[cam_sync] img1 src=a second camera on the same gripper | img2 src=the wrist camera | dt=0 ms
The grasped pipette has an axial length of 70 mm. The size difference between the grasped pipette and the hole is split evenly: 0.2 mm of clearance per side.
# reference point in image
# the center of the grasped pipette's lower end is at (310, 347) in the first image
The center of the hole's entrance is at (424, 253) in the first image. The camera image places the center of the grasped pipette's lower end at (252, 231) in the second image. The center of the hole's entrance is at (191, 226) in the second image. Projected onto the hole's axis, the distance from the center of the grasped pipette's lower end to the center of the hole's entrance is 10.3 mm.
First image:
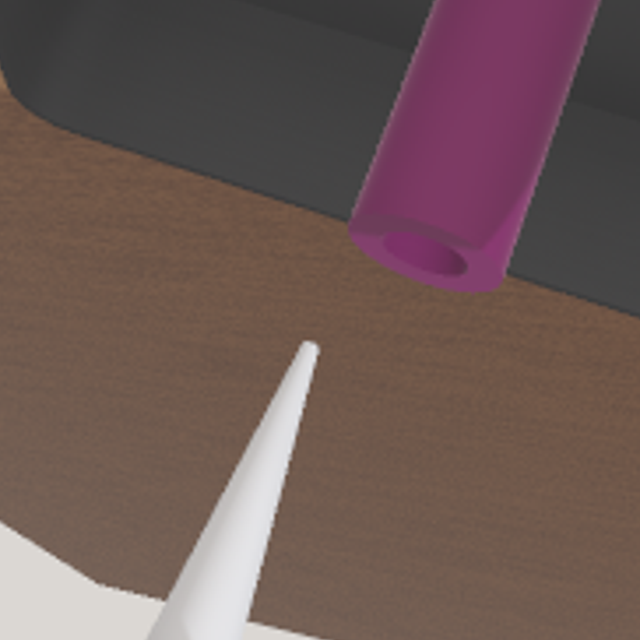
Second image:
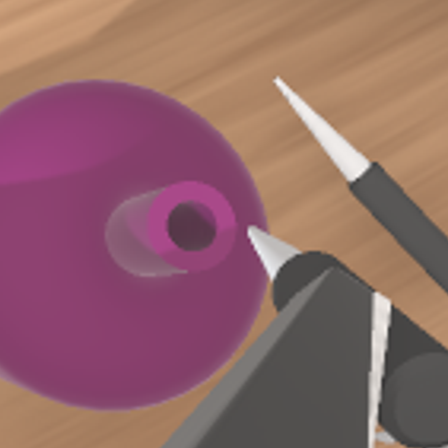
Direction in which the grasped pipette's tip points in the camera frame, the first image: [0.34, -0.69, 0.64]

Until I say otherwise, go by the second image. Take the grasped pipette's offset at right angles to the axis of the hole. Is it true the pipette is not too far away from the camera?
No

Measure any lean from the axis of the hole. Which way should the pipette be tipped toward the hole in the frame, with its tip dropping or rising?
dropping

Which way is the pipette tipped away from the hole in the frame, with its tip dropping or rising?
rising
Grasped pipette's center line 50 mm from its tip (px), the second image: (365, 341)
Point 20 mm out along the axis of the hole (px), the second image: (231, 217)

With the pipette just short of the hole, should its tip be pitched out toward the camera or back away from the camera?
Out toward the camera

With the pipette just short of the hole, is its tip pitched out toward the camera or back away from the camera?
Back away from the camera
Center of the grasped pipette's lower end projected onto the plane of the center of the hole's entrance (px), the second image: (230, 235)
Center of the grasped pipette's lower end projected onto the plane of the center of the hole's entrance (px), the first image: (356, 228)

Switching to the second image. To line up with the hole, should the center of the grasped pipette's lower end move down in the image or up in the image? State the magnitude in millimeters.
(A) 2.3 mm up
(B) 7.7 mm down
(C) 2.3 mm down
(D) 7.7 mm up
A
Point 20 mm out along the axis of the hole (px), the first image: (335, 494)
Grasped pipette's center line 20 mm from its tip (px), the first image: (222, 573)
